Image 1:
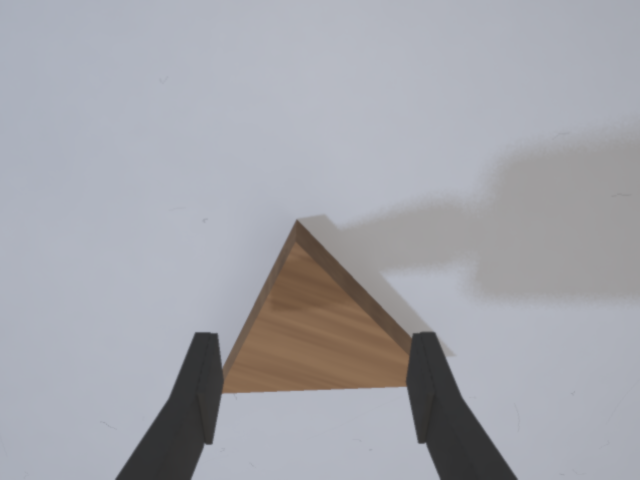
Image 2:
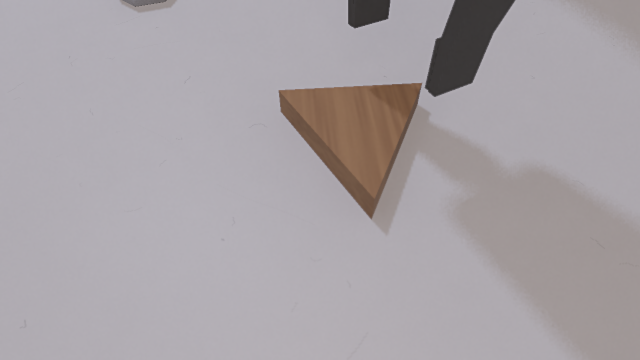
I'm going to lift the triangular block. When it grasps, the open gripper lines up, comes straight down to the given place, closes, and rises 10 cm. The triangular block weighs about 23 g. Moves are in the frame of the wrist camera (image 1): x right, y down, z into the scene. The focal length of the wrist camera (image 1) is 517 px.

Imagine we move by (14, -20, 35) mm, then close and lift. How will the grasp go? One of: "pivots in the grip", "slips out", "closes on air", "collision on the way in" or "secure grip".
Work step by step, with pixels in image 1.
Open fingertips: (279, 278) and (430, 279)
Their height above the table: 2 mm
Way in: a finger hits the triangular block at (274, 322).
Answer: collision on the way in
